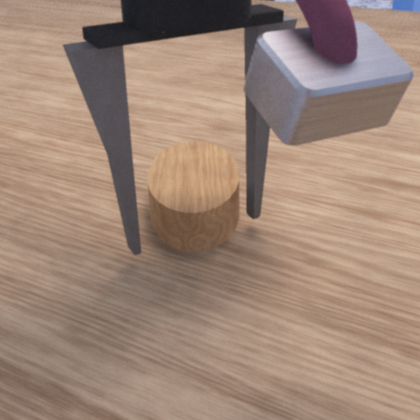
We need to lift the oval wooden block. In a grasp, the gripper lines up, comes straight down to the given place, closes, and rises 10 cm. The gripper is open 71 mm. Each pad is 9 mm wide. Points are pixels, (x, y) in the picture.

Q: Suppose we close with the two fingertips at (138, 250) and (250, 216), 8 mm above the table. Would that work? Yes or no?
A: No
